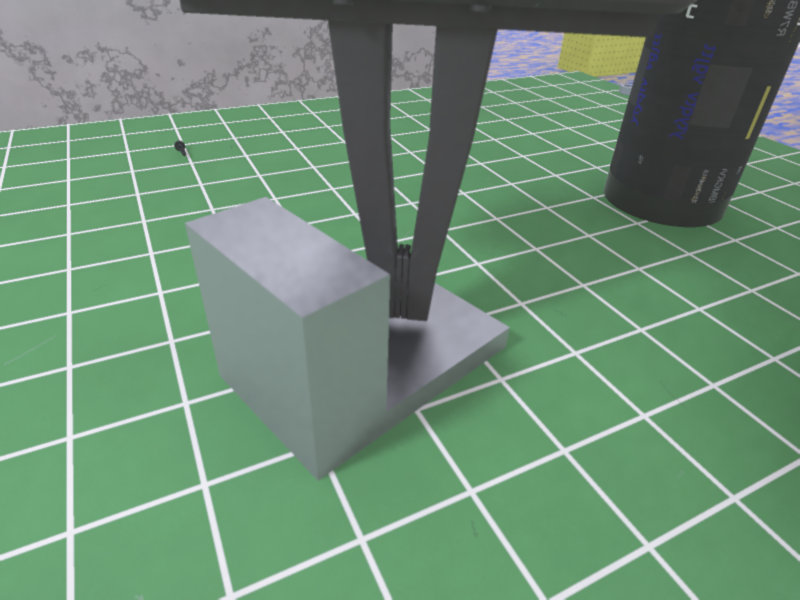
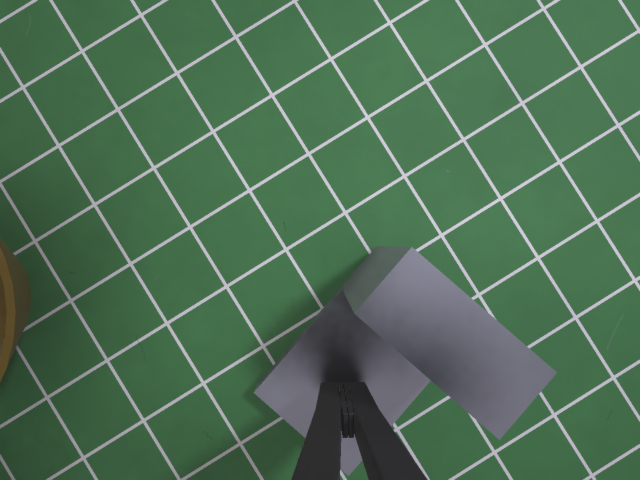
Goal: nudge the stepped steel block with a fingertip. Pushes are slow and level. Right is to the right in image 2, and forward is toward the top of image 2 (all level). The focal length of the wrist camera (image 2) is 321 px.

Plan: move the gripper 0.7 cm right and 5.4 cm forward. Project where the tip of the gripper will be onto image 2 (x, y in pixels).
(358, 272)

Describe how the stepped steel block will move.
It slides, and turns clockwise by about 20° (seen from above).
